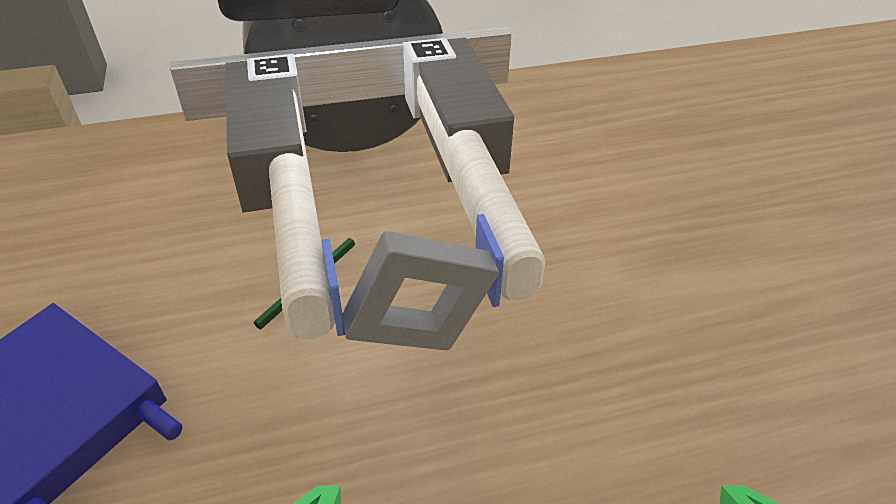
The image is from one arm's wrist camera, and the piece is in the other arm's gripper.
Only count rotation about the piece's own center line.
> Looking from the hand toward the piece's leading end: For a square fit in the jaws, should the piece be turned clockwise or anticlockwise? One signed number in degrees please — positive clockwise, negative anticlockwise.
25

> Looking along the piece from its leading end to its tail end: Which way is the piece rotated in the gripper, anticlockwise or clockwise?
clockwise
